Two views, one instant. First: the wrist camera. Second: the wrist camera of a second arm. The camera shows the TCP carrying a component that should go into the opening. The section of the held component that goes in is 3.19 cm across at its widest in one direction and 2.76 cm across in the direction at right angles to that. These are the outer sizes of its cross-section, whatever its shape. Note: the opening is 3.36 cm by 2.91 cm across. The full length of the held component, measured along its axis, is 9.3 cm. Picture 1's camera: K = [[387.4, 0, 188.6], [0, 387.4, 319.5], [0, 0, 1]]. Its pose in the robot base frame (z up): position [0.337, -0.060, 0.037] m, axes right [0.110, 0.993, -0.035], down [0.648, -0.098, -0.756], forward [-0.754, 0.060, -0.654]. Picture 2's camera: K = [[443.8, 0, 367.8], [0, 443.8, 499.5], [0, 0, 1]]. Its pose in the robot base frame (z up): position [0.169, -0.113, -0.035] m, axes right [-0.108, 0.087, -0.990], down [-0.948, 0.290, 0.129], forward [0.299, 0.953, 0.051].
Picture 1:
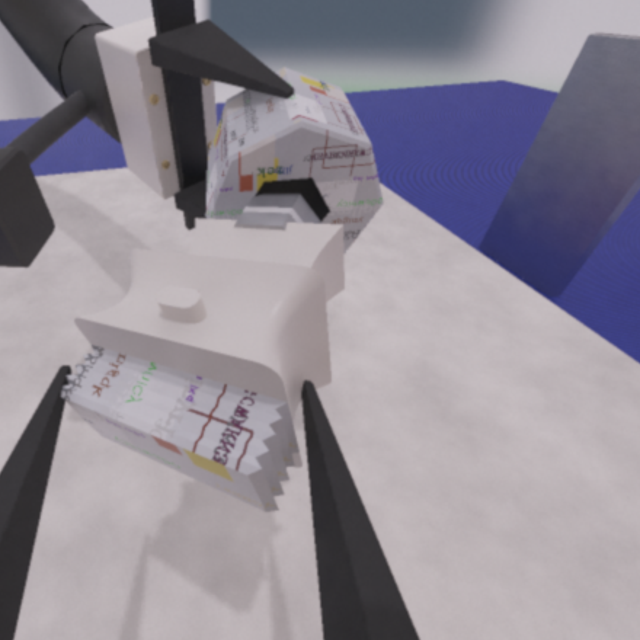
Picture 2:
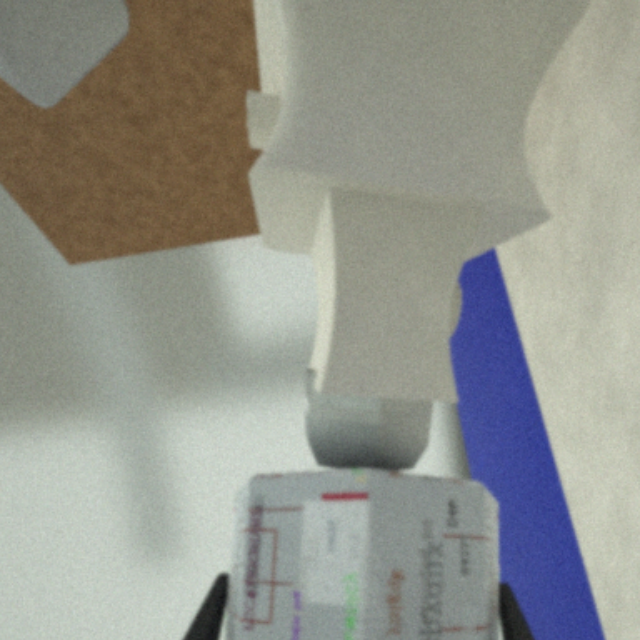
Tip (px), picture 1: (285, 221)
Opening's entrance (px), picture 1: (285, 214)
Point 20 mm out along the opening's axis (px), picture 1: (291, 248)
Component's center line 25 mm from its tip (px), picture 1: (259, 267)
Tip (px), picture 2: (361, 460)
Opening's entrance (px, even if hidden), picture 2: (369, 491)
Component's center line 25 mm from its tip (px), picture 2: (369, 353)
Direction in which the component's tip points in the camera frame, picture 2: [-0.08, 0.95, 0.31]
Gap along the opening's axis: 7.5 mm
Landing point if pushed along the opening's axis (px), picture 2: (360, 491)
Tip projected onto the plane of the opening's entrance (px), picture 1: (283, 209)

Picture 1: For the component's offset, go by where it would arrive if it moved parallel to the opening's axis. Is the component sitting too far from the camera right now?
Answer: No

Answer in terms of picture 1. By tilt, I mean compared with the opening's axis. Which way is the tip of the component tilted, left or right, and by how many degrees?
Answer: Right, 25 degrees

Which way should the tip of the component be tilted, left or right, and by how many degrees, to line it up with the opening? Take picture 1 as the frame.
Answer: Left, 25 degrees

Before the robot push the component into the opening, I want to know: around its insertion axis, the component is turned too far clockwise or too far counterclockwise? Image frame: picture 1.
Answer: Too far counterclockwise
